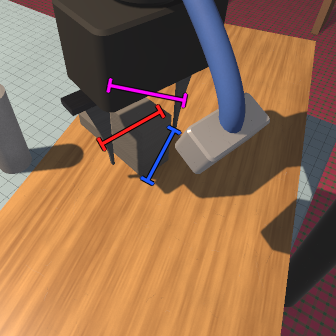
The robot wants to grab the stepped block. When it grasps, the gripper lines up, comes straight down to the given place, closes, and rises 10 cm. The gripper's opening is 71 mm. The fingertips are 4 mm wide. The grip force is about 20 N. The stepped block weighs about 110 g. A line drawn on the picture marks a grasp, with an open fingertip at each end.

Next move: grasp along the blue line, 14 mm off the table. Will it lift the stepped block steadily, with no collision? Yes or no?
No
